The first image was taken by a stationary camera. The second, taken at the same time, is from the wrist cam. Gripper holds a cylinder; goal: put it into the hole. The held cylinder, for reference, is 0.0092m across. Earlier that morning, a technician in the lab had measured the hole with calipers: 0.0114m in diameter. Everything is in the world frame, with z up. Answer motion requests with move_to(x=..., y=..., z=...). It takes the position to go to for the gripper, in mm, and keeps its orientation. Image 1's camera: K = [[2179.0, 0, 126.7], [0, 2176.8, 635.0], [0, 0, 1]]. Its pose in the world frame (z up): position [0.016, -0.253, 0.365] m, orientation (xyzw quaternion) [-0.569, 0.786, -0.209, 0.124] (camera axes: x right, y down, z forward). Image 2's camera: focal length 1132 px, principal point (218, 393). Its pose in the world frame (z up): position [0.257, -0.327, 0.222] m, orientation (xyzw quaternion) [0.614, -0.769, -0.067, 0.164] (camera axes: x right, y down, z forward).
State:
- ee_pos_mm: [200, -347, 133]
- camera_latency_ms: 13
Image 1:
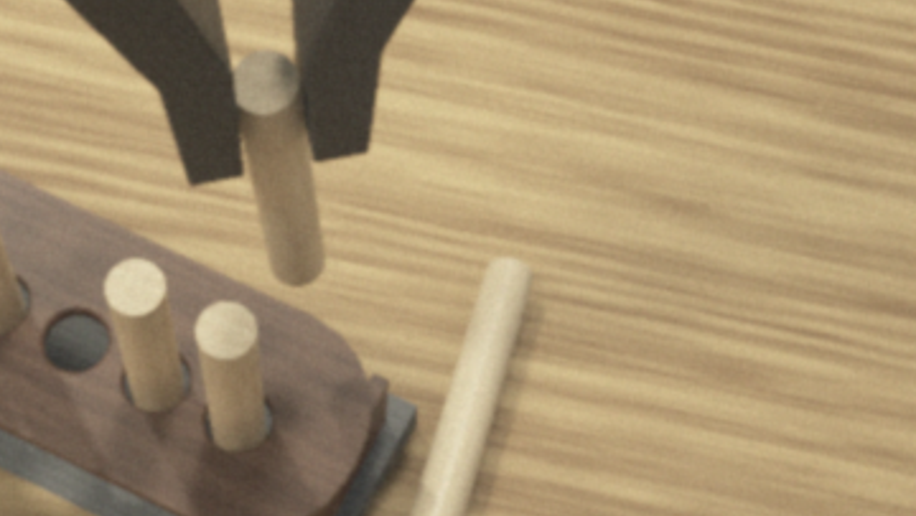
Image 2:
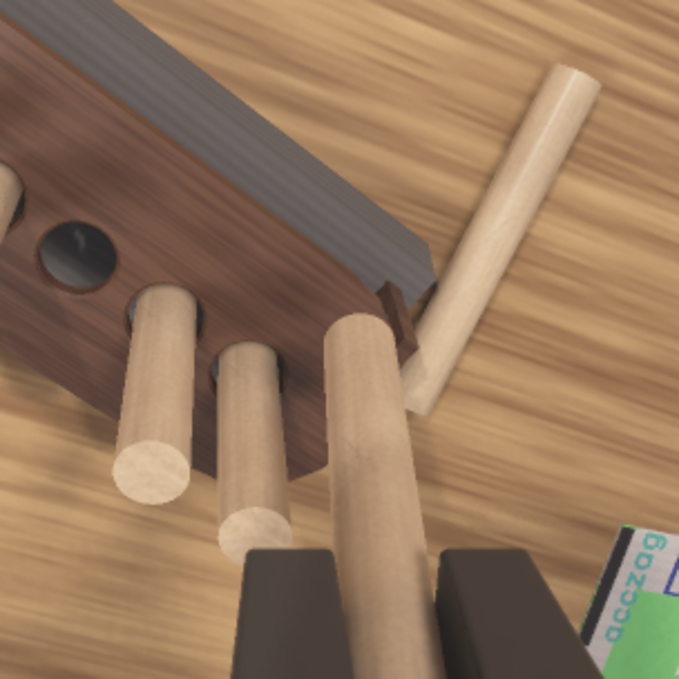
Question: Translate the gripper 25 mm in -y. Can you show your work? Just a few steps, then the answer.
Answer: Now at [200, -347, 133]
Move by [0, -25, 0]
x: 200 + 0 = 200
y: -347 - 25 = -372
z: 133 + 0 = 133
Answer: move_to(x=200, y=-372, z=133)
